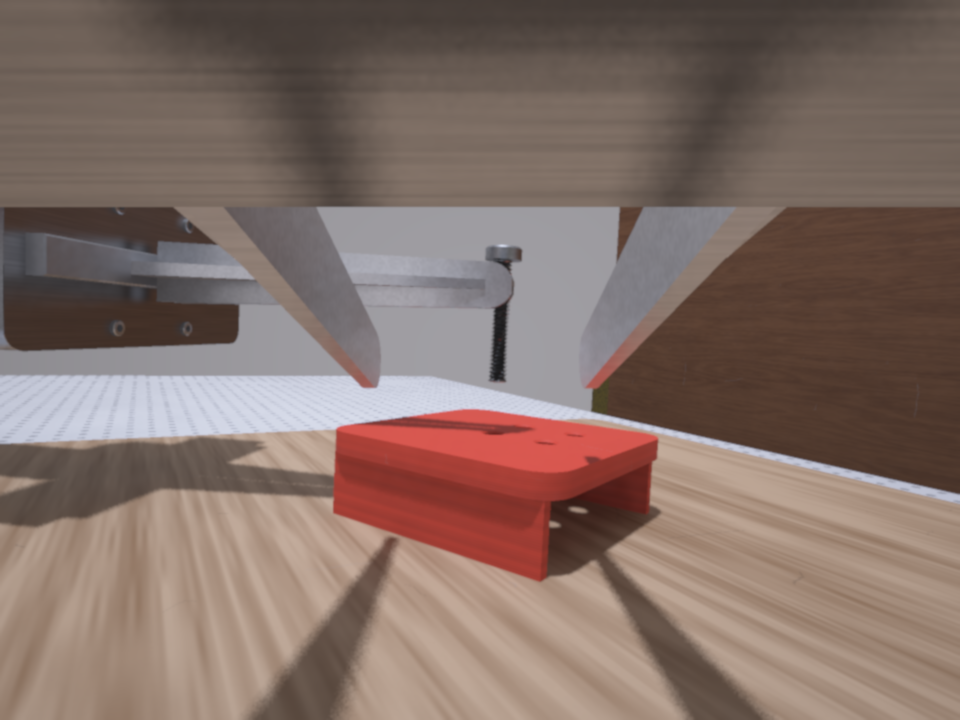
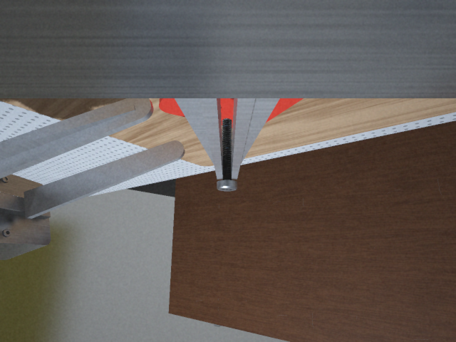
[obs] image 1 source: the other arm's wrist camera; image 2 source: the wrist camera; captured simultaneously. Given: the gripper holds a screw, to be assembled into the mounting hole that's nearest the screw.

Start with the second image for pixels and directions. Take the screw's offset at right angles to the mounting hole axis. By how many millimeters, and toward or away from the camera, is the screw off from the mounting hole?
0.8 mm away from the camera.
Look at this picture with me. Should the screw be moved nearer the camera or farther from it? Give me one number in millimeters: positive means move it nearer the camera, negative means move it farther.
+0.8 mm
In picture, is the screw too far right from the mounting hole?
No
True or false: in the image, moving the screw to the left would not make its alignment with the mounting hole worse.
False
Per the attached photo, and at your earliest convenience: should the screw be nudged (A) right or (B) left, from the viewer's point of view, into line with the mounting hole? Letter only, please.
A
